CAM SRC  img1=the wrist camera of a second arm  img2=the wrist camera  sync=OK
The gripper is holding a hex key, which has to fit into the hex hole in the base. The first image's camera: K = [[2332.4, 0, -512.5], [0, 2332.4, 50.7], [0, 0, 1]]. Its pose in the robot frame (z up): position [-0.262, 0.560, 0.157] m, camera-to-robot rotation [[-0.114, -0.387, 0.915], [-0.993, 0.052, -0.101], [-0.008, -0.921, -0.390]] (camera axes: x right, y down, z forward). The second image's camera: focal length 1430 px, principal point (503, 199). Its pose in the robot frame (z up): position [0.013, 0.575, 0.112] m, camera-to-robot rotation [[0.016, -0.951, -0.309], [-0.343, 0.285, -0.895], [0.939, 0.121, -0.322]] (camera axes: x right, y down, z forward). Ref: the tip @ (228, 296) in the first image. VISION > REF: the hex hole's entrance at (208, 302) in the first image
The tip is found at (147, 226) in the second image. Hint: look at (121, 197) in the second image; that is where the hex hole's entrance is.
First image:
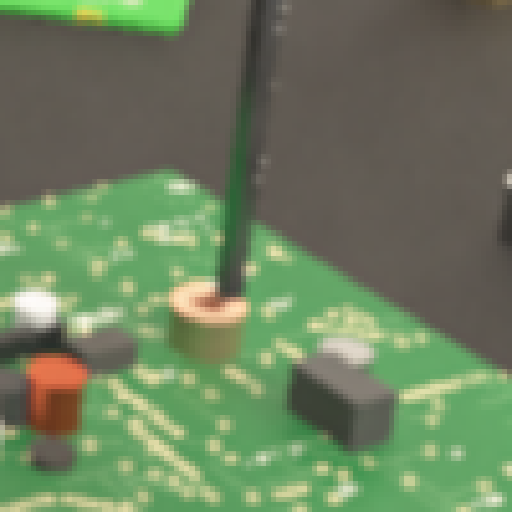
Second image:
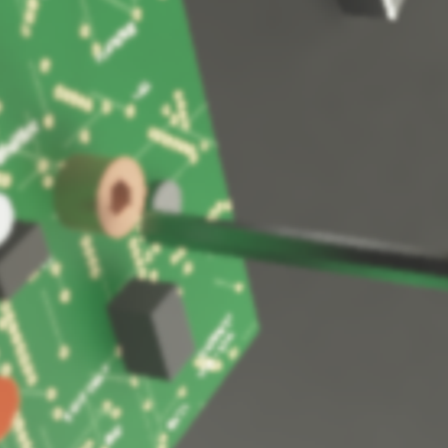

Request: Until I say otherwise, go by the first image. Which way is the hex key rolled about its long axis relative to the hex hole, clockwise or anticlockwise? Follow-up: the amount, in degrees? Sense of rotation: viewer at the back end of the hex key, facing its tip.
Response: Can't tell exactly from this view: somewhere between 20° clockwise and 14° anticlockwise. I'd look again from closer, or from another side.

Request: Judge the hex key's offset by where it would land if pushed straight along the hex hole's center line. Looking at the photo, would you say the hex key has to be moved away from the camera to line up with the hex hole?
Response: Yes
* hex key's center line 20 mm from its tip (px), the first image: (249, 137)
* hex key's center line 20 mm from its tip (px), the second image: (312, 250)
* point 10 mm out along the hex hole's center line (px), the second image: (202, 209)
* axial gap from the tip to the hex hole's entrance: 2.5 mm
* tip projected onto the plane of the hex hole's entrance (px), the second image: (127, 223)
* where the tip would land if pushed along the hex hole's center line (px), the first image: (225, 315)
